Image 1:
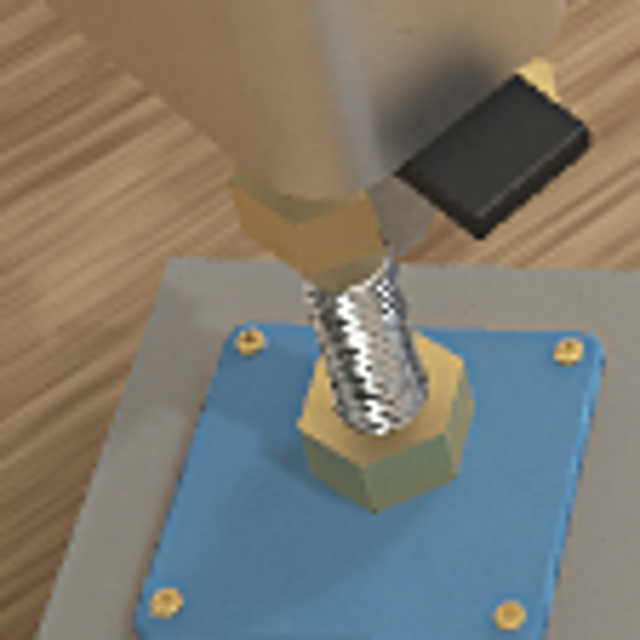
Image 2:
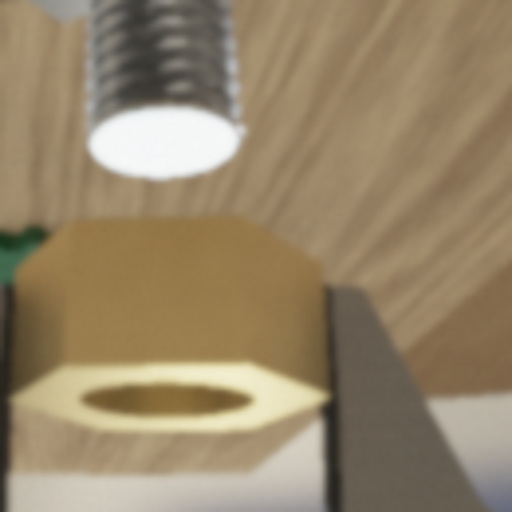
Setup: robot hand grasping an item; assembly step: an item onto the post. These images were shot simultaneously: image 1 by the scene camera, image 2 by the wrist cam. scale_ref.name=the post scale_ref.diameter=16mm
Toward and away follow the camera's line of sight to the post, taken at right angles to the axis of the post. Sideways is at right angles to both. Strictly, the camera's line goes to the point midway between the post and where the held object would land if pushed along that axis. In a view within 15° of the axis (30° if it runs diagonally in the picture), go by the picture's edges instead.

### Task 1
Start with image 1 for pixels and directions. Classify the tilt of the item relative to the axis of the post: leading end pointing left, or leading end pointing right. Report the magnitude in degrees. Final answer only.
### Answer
1.4° left

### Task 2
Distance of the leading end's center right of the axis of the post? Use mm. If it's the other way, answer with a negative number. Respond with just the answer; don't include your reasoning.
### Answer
0

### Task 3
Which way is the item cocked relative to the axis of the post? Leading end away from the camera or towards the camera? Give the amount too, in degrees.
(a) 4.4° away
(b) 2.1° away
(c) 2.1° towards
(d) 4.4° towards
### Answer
b

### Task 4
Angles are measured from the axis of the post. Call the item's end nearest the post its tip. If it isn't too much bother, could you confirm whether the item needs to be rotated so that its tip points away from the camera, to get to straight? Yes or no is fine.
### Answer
No
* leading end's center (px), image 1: (332, 204)
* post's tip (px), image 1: (344, 255)
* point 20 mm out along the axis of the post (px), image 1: (323, 176)
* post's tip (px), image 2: (164, 144)
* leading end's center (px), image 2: (167, 265)
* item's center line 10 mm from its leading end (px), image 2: (167, 364)
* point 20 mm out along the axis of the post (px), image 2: (171, 333)
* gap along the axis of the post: 13 mm
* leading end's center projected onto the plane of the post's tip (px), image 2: (163, 145)
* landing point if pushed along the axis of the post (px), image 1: (345, 255)
